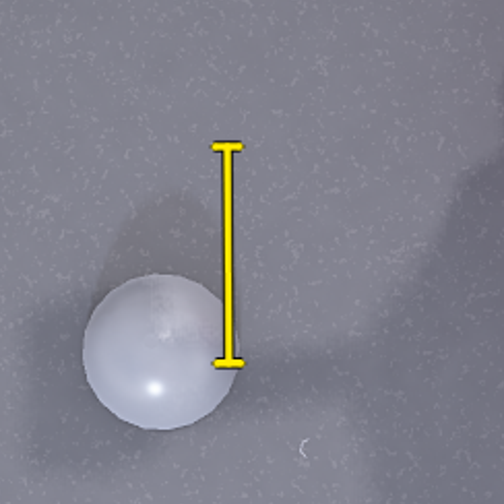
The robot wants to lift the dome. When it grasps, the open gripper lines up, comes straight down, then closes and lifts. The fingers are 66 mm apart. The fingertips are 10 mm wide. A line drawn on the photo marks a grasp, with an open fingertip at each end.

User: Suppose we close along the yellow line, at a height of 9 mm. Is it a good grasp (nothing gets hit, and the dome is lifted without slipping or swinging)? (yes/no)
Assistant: no
